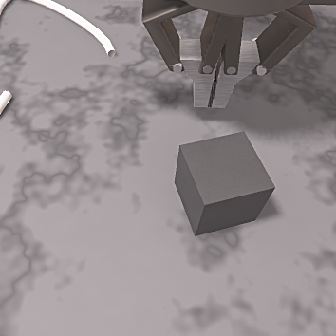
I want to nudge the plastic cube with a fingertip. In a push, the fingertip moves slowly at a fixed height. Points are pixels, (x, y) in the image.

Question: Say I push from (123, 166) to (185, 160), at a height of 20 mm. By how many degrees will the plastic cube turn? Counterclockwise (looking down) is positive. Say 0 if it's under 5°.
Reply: -22
